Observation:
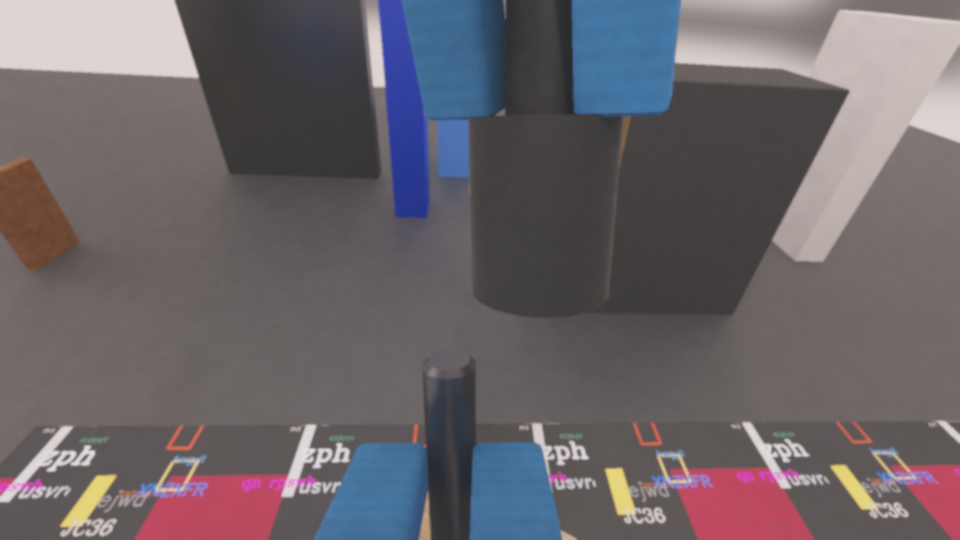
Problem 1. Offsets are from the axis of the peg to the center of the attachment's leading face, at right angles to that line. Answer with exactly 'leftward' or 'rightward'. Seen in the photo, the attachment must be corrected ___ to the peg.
leftward

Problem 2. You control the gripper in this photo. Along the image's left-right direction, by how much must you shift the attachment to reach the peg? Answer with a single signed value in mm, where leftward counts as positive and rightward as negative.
+12.3 mm

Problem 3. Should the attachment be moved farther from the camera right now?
No
